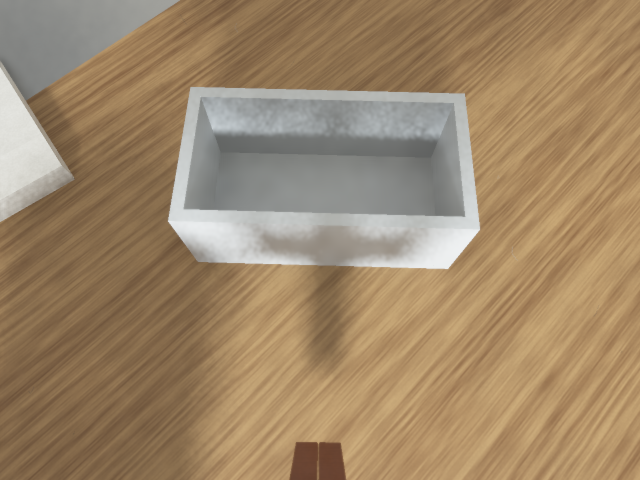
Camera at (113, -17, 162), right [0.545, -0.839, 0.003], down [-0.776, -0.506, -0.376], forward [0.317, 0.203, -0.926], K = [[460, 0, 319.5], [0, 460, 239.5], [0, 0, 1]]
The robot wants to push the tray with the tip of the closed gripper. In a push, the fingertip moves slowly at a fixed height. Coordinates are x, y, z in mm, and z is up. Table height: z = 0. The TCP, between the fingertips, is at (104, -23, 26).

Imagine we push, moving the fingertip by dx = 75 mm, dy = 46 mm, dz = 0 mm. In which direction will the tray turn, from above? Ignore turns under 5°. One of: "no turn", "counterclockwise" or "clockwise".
no turn

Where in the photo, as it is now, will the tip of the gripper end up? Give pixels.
(324, 179)

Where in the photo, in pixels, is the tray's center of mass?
(324, 186)

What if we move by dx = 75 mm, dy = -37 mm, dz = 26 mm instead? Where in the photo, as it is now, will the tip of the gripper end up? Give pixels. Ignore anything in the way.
(607, 287)
